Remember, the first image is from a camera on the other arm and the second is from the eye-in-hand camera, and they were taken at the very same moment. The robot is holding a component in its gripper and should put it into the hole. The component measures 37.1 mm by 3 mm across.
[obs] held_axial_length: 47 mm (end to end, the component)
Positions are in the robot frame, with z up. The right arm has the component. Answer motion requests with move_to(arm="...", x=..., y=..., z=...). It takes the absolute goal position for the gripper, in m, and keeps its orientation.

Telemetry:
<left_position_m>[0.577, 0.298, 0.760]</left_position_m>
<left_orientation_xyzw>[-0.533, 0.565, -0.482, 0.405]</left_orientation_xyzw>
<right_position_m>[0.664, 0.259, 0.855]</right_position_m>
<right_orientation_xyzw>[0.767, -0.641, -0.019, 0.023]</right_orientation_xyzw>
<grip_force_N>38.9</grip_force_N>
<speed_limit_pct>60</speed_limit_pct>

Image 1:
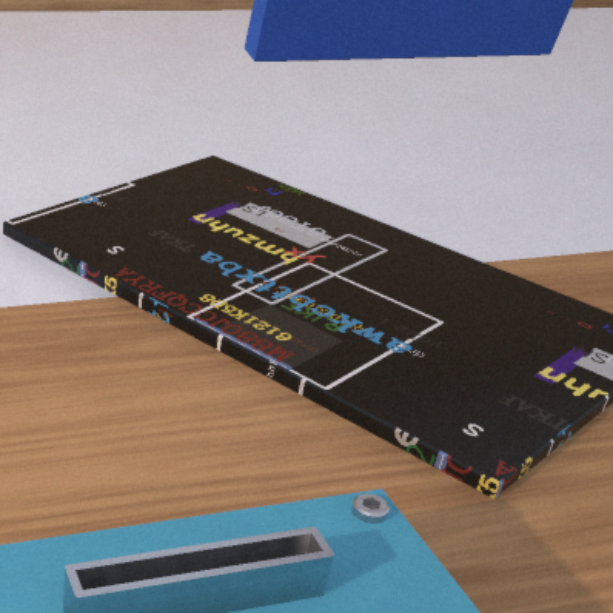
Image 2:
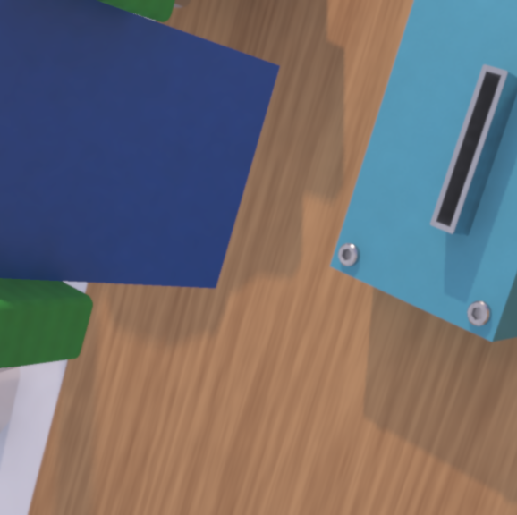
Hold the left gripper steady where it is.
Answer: move_to(arm="left", x=0.577, y=0.298, z=0.760)

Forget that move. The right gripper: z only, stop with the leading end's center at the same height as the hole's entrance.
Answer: move_to(arm="right", x=0.664, y=0.259, z=0.782)
